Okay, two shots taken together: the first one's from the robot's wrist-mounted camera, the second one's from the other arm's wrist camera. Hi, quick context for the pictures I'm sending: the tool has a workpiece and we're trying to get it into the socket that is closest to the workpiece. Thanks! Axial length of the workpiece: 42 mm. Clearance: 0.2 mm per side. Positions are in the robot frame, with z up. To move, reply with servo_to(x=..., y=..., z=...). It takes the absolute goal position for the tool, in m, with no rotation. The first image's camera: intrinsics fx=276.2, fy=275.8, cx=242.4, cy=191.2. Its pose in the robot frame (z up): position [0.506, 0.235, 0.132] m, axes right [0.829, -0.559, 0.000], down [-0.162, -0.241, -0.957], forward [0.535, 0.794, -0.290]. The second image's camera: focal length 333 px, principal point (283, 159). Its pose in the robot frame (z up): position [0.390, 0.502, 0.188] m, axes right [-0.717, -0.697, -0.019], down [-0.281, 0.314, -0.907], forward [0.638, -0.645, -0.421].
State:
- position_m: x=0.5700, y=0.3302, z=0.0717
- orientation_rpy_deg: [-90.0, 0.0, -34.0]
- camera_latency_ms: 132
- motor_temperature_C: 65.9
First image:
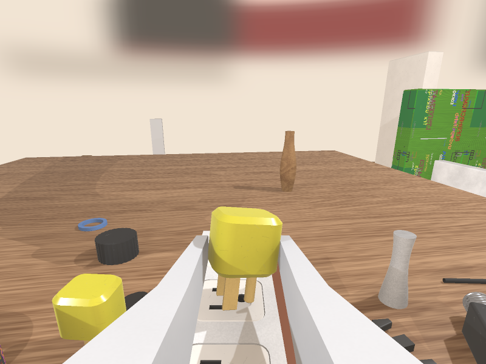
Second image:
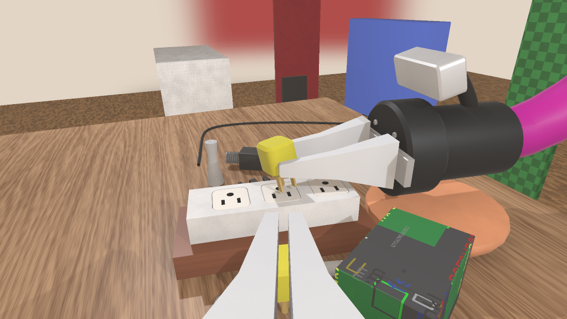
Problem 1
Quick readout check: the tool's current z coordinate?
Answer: 0.0717 m
